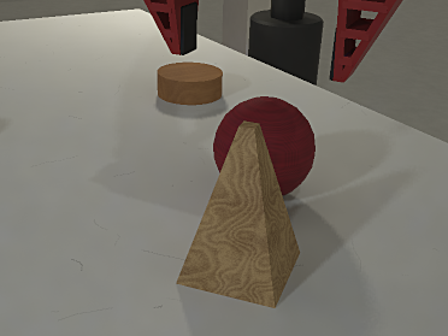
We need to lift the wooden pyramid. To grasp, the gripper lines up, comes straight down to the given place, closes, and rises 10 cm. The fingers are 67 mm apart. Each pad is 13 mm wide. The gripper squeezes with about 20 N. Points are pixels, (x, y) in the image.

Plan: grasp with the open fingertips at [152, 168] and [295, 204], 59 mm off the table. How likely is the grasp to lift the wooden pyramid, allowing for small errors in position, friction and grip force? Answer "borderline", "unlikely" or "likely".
unlikely
